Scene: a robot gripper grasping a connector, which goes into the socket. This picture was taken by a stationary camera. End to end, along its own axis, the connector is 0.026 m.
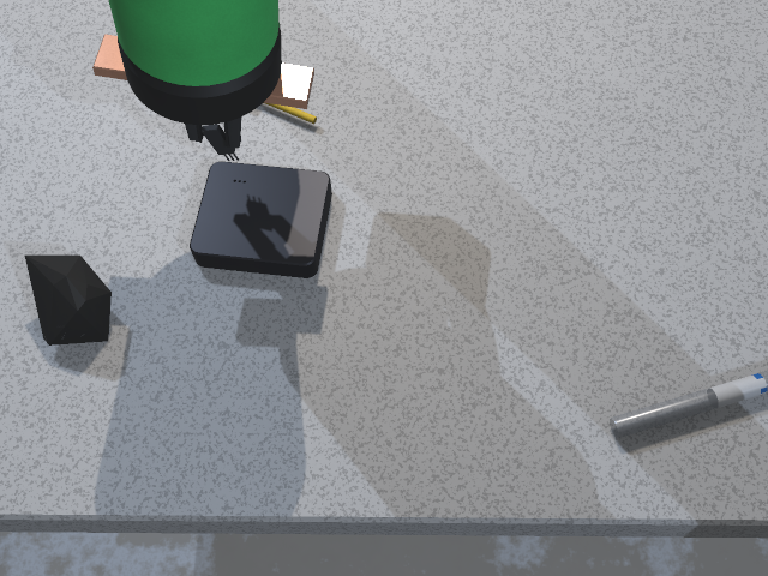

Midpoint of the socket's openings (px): (239, 181)
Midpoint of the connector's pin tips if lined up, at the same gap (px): (234, 163)
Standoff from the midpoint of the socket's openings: 16.1 mm
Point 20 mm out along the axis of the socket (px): (233, 158)
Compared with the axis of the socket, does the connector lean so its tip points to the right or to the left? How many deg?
14.5 degrees right
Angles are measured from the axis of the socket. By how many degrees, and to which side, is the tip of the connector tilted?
14.5° to the right
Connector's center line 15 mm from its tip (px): (220, 141)
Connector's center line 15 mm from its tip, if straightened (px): (228, 142)
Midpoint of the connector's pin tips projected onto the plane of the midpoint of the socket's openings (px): (238, 178)
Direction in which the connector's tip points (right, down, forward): [0.30, 0.47, 0.83]
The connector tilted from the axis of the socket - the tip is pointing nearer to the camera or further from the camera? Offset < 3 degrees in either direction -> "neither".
Nearer
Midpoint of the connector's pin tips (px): (233, 160)
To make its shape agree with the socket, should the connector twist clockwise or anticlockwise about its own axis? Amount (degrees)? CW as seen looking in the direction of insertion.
Hard to tell from this view: probably between 7.0 degrees clockwise and 22.0 degrees anticlockwise. A closer look or another angle would help.
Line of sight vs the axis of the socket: 35.3 degrees
